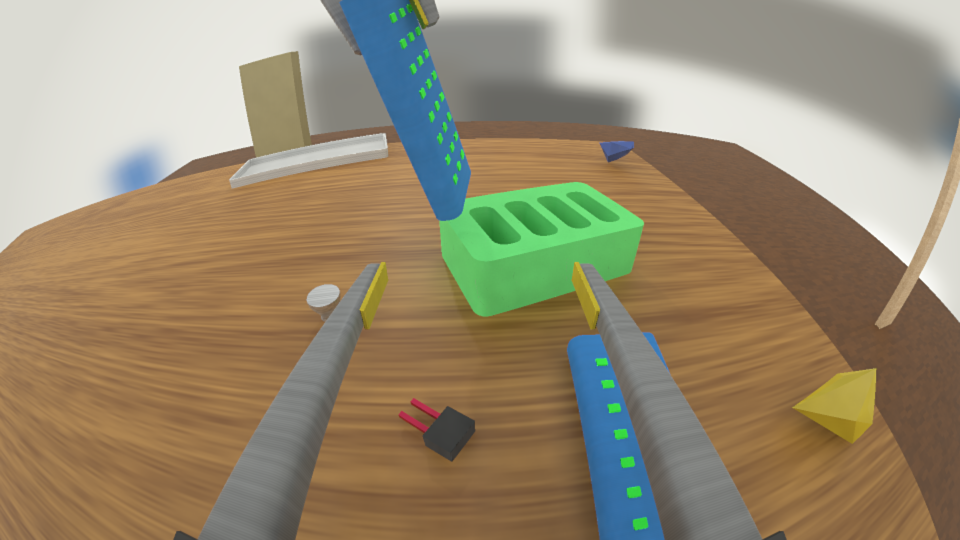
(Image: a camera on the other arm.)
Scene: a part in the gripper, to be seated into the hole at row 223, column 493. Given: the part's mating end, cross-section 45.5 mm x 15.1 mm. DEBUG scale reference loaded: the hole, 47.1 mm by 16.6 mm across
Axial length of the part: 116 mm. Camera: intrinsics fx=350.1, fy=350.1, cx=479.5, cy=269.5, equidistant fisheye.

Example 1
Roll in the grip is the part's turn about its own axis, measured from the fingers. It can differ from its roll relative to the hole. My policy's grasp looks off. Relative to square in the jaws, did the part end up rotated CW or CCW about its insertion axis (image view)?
CW
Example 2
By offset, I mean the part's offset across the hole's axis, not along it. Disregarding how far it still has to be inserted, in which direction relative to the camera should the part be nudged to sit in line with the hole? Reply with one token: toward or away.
toward
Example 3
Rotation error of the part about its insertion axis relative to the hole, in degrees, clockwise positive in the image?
+30.4
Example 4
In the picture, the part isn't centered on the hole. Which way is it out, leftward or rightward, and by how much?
Leftward, 21.8 mm
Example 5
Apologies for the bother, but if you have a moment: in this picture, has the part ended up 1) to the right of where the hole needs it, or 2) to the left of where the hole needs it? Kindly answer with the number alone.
2
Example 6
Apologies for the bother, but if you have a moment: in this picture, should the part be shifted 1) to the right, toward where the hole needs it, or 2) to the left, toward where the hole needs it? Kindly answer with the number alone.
1
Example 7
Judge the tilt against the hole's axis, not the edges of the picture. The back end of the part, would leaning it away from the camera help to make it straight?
Yes
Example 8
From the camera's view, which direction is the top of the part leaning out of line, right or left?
Left
